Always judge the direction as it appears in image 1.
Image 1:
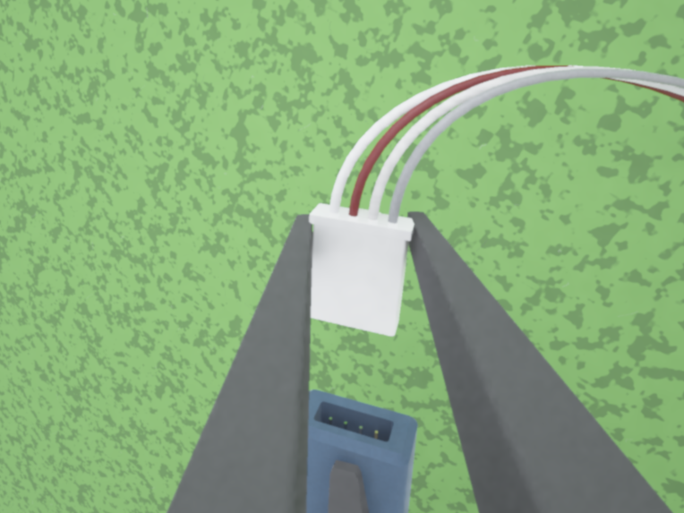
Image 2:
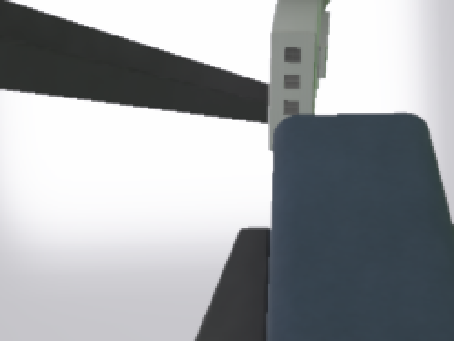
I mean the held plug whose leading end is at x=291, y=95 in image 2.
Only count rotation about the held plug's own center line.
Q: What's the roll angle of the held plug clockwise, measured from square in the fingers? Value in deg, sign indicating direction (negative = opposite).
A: +16

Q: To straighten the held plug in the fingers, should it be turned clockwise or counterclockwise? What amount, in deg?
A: Counterclockwise, 16°
